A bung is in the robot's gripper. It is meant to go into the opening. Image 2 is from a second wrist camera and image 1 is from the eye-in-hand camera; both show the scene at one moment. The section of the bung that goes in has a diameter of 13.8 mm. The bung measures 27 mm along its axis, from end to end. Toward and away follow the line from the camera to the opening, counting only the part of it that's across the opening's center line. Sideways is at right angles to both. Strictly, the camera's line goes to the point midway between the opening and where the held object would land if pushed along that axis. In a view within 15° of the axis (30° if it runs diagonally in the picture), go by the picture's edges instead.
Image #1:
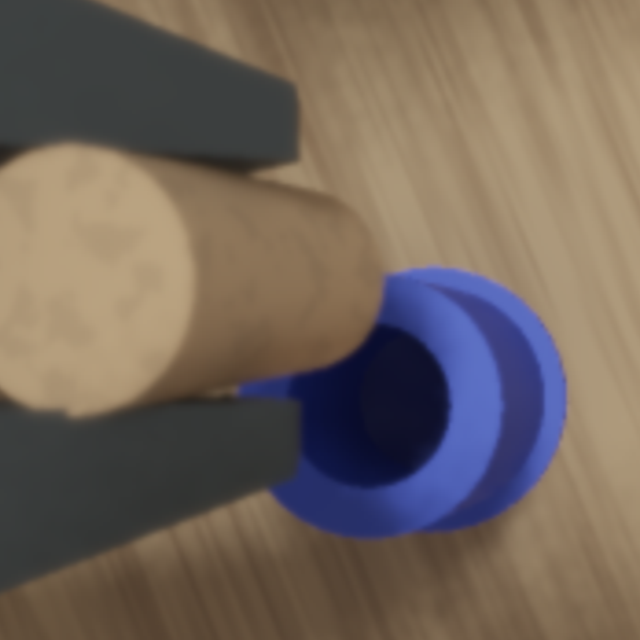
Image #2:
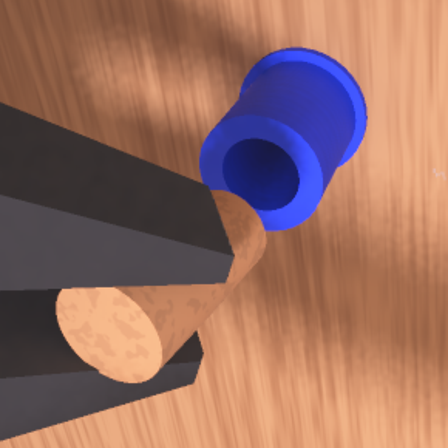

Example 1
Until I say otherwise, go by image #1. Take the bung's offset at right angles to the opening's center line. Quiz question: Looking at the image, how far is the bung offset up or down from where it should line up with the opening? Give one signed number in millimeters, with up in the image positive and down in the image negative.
+9.3 mm
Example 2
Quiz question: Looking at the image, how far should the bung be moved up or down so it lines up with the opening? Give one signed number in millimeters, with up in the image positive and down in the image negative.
-9.3 mm
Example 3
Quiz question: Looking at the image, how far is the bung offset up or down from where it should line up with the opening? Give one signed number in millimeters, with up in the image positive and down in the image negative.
+9.3 mm
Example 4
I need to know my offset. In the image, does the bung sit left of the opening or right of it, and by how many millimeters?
Right of it, 2.6 mm
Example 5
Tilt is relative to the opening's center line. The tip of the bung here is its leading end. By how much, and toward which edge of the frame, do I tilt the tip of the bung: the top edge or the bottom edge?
2.8° toward the bottom edge
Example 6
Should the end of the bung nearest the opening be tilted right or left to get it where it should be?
left
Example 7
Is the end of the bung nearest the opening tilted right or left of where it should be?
right
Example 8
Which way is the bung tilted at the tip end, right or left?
Right
